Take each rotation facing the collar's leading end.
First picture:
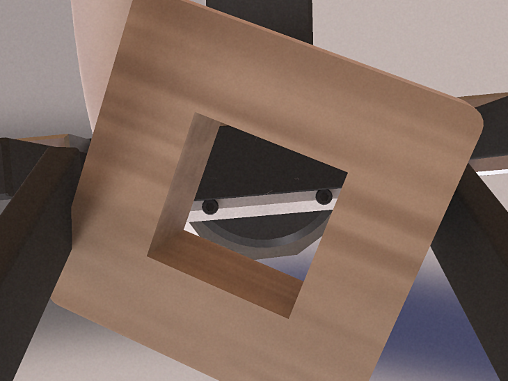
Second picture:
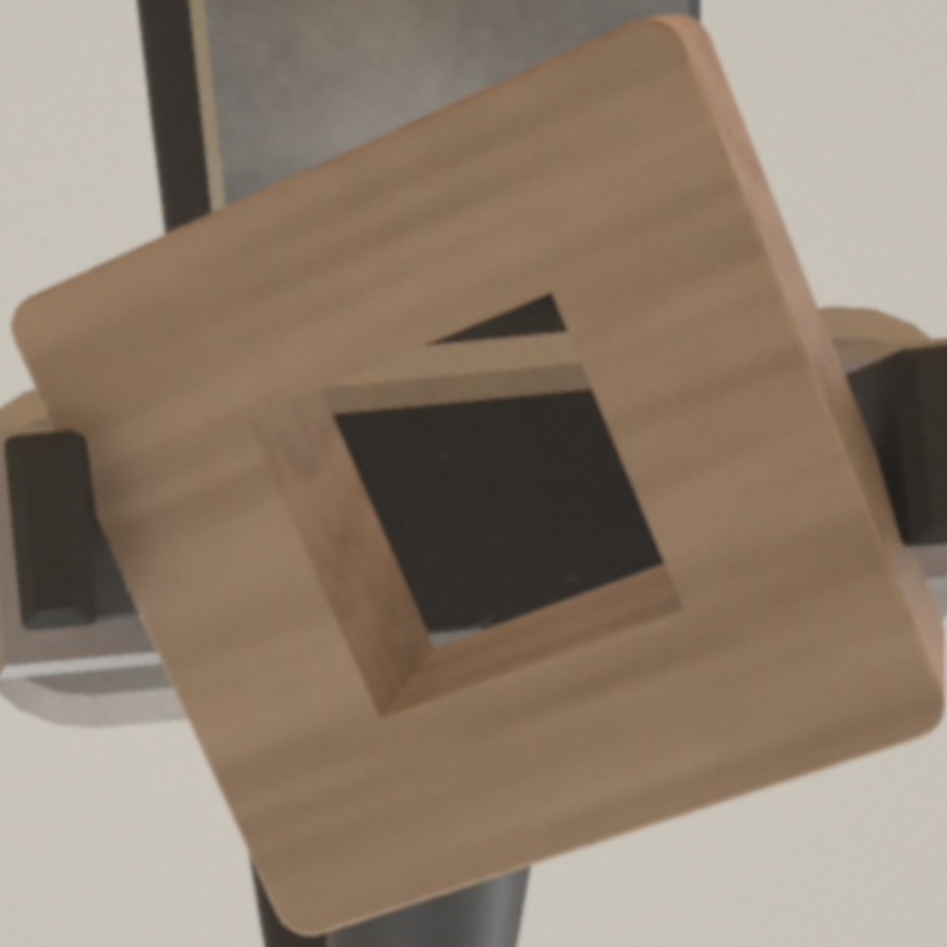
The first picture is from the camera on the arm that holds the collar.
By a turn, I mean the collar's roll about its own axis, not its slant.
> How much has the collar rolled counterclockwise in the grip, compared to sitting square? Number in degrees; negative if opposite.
18.5
